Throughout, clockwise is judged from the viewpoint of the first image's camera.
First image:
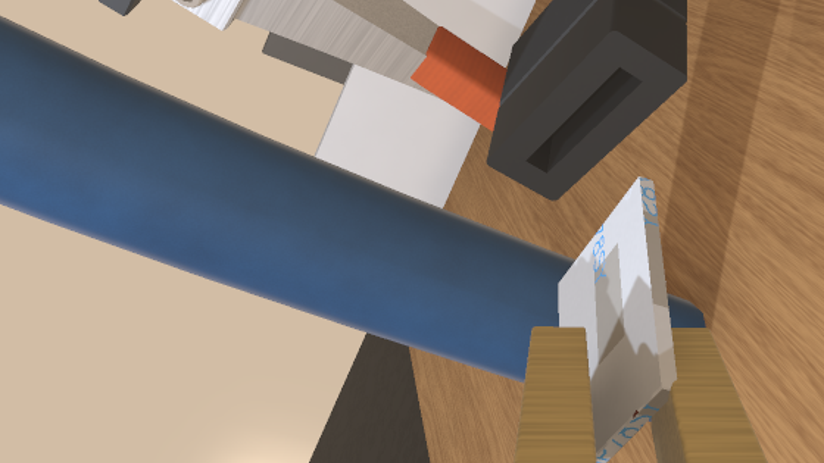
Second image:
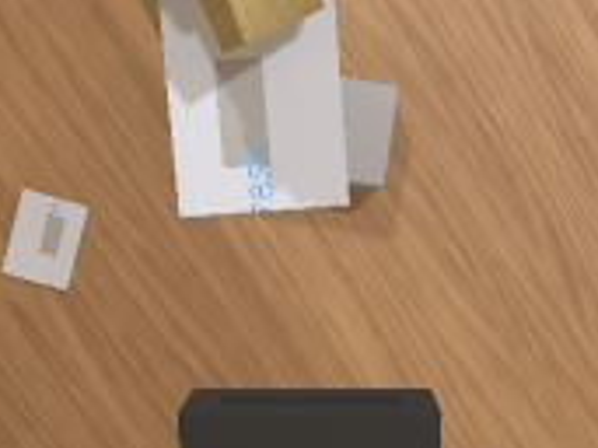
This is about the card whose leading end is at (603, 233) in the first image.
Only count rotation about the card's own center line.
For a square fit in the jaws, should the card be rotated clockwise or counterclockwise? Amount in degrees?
24.7° counterclockwise
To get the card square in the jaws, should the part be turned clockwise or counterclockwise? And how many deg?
24.7° counterclockwise
